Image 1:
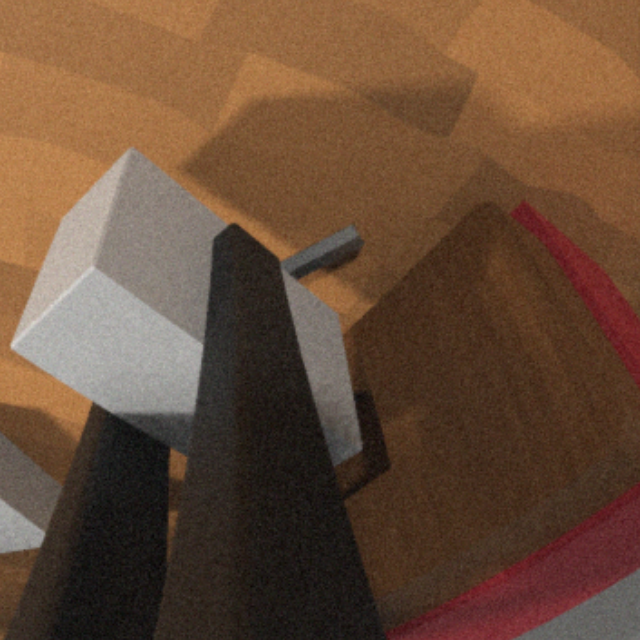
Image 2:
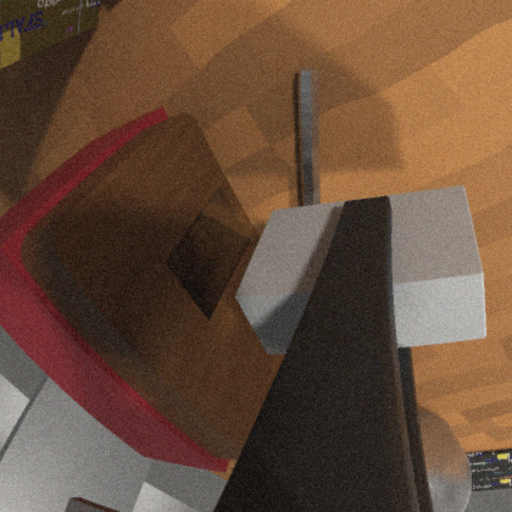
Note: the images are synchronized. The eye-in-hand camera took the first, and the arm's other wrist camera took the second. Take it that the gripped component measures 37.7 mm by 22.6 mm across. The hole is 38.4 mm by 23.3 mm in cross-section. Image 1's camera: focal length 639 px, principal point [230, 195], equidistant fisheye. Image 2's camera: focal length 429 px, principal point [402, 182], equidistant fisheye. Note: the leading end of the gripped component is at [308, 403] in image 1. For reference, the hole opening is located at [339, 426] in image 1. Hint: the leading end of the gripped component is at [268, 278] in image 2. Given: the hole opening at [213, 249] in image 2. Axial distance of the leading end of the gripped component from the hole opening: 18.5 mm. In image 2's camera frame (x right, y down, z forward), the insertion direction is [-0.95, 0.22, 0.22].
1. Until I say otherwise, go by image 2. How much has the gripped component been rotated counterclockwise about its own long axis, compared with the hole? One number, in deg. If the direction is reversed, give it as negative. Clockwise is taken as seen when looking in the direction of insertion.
-0.5
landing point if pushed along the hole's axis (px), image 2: [219, 285]
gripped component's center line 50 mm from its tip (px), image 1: [114, 267]
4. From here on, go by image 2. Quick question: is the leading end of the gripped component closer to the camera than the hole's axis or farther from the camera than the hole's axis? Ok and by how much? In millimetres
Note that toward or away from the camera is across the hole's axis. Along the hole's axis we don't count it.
closer, 0.5 mm
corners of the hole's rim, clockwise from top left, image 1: [297, 392], [357, 339], [391, 467], [317, 518]
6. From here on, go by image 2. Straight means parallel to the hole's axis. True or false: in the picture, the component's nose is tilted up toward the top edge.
True
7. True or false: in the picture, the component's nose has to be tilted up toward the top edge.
False
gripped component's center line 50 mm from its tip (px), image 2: [442, 261]
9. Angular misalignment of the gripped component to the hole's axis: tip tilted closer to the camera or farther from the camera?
closer
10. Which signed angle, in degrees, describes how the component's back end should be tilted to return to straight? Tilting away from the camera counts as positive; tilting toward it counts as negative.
-8.0°
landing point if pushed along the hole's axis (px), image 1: [371, 429]
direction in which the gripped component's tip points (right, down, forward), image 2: [-0.99, 0.13, 0.09]
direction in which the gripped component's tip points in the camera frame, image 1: [0.72, 0.60, 0.34]
